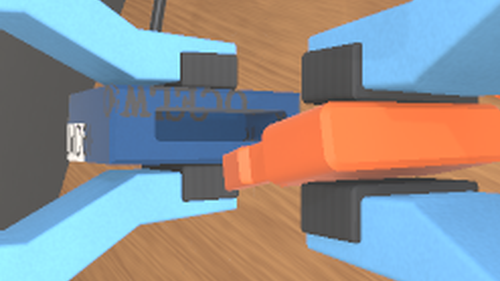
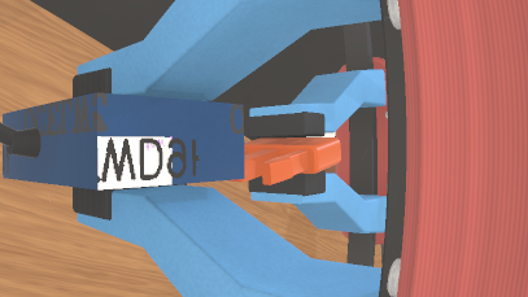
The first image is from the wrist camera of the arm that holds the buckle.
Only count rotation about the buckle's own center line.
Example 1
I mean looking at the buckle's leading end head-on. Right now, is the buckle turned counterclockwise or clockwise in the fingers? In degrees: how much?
1.7° clockwise
